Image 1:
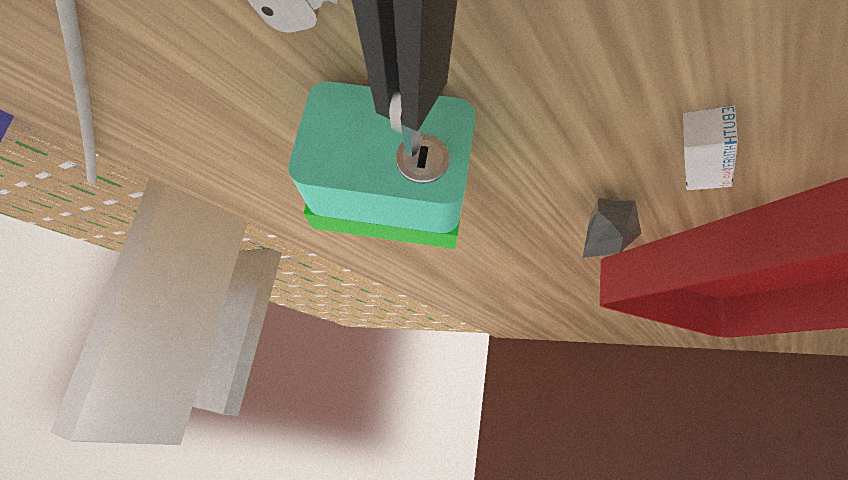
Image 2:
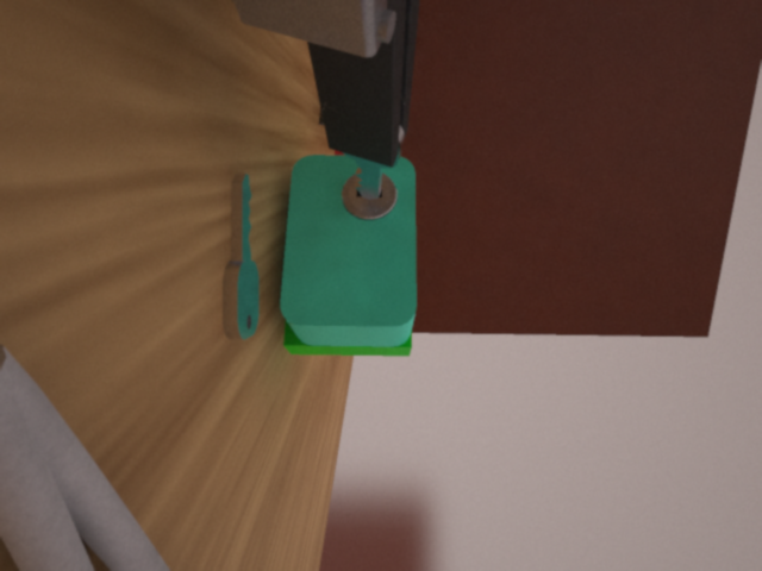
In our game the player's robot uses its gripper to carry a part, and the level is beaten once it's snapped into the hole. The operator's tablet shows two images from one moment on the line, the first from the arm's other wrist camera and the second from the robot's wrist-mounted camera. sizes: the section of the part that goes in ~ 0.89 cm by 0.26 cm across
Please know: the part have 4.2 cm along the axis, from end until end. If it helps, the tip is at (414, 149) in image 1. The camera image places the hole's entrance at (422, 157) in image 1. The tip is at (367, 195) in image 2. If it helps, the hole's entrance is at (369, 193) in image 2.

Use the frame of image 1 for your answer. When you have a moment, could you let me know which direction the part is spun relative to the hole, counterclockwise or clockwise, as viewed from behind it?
Clockwise
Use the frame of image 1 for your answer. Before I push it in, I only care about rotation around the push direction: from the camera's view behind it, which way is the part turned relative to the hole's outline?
Clockwise
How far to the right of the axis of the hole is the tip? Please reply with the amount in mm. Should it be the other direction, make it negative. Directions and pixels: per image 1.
-2.8
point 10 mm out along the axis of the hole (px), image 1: (422, 142)
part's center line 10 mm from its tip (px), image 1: (414, 135)
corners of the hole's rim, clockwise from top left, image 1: (420, 145), (428, 146), (424, 168), (416, 167)
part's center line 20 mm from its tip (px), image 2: (367, 162)
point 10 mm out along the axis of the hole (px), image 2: (368, 178)
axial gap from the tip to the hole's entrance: 3.6 mm
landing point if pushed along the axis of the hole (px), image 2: (367, 200)
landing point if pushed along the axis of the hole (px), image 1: (415, 154)
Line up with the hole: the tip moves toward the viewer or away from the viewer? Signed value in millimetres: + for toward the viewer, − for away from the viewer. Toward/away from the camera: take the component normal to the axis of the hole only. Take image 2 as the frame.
-2.9
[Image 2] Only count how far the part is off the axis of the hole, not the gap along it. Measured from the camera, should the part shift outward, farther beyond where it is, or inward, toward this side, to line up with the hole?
Outward
